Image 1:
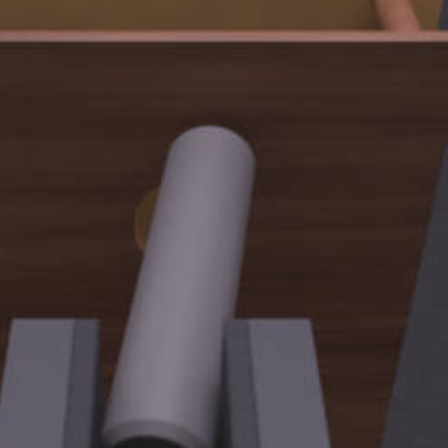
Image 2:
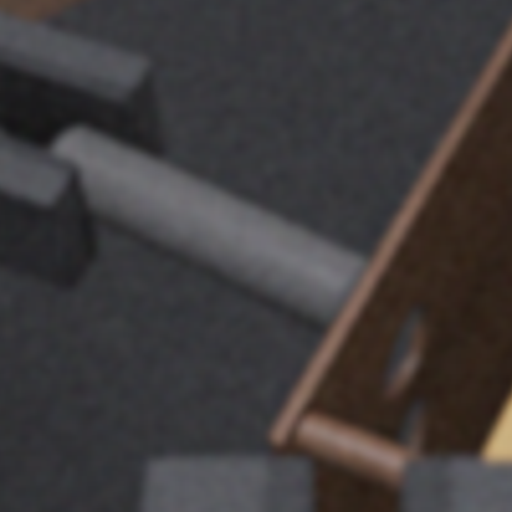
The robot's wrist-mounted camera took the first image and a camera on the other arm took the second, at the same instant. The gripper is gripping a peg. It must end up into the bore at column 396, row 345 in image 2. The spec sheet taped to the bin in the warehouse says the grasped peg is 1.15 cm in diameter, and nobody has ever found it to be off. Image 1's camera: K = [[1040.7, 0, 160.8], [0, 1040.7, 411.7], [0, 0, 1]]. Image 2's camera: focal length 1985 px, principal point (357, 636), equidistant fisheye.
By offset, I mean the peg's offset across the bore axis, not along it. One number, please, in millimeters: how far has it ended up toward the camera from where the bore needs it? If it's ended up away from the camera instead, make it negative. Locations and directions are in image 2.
+12.3 mm

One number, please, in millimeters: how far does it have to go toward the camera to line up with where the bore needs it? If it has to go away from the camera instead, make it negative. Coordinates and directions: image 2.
-12.3 mm

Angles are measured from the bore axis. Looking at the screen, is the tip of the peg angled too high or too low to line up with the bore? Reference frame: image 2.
Too low

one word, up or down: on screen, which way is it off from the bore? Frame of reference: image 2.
up

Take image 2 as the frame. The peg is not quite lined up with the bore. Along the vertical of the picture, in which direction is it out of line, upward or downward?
Upward

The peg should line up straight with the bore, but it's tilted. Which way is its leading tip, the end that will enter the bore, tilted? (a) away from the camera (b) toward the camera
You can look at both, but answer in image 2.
b

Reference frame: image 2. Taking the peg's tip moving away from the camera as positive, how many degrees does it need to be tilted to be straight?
7°
